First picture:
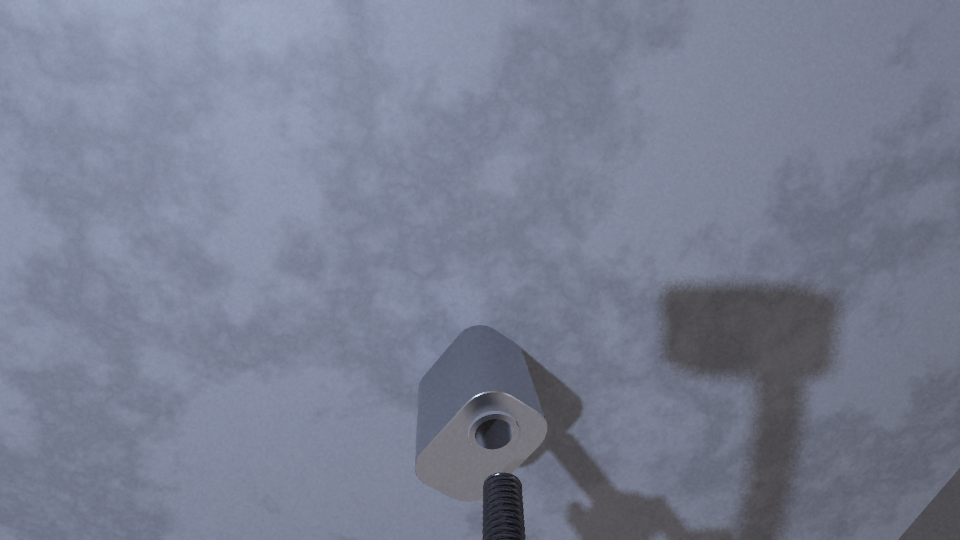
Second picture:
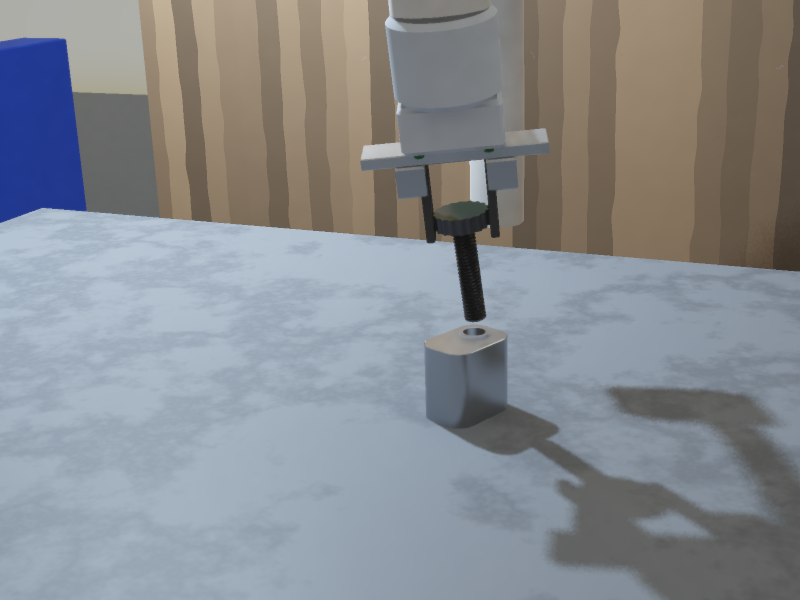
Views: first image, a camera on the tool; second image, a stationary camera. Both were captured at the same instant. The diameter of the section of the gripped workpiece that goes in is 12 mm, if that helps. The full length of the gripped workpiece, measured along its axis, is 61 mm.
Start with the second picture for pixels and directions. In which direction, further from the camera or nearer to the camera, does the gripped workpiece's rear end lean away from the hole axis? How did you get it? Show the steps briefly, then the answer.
Tip at (475, 317)
50 mm back along its center line: (463, 229)
If it were straight, that would be at (474, 226)
The difference has a component of 2.2 px nearer to the camera
At about 0.51 px/mm, that's 2.2 / 0.51 = 4.3 mm
Its rear end leans asin(4.3 / 50) = 5° that way, so its tip points further from the camera
So: Nearer

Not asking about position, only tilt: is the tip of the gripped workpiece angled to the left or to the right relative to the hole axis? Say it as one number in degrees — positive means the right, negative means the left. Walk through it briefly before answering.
Tip at (475, 317)
50 mm back along its center line: (463, 229)
If it were straight, that would be at (474, 226)
The difference has a component of 11.4 px to the left
At about 1.95 px/mm, that's 11.4 / 1.95 = 5.8 mm
Its rear end leans asin(5.8 / 50) = 7° that way, so its tip points to the right
So: 7

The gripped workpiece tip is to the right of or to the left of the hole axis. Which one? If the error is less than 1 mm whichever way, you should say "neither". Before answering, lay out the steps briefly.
Tip at (475, 317), hole at (474, 331)
Gap along the axis ≈ 11.3 mm
Pushed straight in, it lands at (475, 337)
Its miss has a component of 1.3 px to the right
Scale that way ≈ 1.87 px/mm
Offset = 1.3 / 1.87 = 0.7 mm
So: neither

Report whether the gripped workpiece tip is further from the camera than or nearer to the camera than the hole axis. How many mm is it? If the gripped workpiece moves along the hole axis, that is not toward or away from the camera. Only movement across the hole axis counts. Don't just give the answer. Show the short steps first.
The second picture: tip at (475, 317), hole at (474, 331)
The first picture: tip at (502, 484), hole at (494, 434)
Let g be the gap along the axis, d the offset away from the second picture's camera, and s the offset to the right in the second picture
s ≈ 0.7 mm
In the second picture it looks 7.4 mm out along the axis: 0.94 g + 0.35 d = 7.4
In the first picture it looks 14.4 mm out along the axis: 0.68 g - 0.73 d + 0.07 s = 14.4
Solving: g = 11.3 mm, d = -9.2 mm
So: Nearer, 9.2 mm

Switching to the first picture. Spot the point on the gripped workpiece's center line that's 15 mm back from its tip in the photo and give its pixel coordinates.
(503, 533)

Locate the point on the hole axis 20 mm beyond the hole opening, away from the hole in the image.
(503, 486)

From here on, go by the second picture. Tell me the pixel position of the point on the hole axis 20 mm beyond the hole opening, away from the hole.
(474, 296)

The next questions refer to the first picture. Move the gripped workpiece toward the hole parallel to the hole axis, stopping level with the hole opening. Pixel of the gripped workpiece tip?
(497, 456)

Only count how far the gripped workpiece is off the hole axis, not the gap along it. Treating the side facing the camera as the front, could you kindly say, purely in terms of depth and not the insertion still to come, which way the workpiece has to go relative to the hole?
Toward the front

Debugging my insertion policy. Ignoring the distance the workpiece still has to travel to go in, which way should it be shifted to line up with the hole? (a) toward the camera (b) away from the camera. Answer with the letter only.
a
